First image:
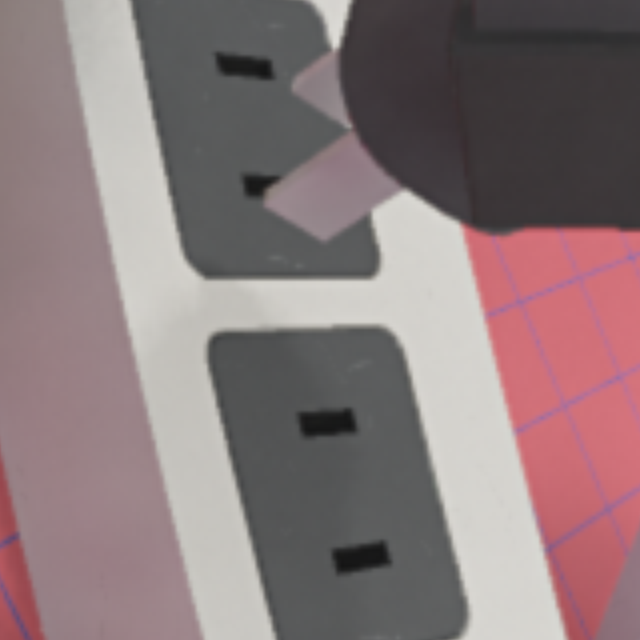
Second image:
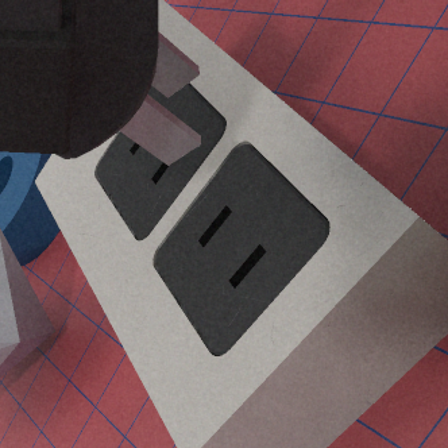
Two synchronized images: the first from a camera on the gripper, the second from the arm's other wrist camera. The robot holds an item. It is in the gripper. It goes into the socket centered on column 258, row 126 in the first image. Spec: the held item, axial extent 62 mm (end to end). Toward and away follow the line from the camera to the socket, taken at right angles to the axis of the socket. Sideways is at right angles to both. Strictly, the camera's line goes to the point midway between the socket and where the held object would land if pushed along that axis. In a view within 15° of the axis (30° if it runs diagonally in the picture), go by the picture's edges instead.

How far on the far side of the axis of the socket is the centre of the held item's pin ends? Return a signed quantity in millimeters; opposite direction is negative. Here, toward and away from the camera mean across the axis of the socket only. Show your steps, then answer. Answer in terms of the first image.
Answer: The first image: tip at (305, 160), socket at (258, 126)
The second image: tip at (185, 117), socket at (230, 245)
Let g be the gap along the axis, d the offset away from the first image's camera, and s the offset downward in the first image
s ≈ 4.8 mm
In the first image it looks 1.7 mm out along the axis: 0.76 g + 0.65 d - 0.01 s = 1.7
In the second image it looks -12.0 mm across the axis (down is positive): 0.97 d + 0.26 s = -12.0
Solving: g = 14.0 mm, d = -13.7 mm
Final answer: -13.7

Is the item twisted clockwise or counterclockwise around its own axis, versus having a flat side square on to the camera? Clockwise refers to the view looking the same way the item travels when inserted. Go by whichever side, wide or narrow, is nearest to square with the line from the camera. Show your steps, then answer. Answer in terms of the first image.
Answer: Across its tip, its midline runs from (276, 141) to (334, 178)
Square to the camera, that would run from (283, 129) to (327, 190)
So it's rolled about 31° counterclockwise
Final answer: Counterclockwise

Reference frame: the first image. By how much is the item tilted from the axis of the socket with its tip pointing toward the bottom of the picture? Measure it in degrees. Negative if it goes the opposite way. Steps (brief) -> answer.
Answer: Tip at (305, 160)
10 mm back along its center line: (387, 103)
If it were straight, that would be at (392, 110)
The difference has a component of 8.2 px toward the top of the picture
At about 12.46 px/mm, that's 8.2 / 12.46 = 0.7 mm
Its rear end leans asin(0.7 / 10) = 4° that way, so its tip points toward the bottom of the picture
Final answer: 4

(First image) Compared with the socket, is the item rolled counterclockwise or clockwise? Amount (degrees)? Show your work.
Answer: Across its tip, its midline runs from (276, 141) to (334, 178)
Matched to the socket, that would run from (276, 158) to (333, 161)
So it's rolled about 31° clockwise
Final answer: 31° clockwise
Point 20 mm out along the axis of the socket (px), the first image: (412, 33)
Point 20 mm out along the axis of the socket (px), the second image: (139, 189)
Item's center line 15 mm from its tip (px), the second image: (115, 62)
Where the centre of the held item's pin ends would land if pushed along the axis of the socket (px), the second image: (245, 162)
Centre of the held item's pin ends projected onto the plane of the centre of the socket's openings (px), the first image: (197, 225)
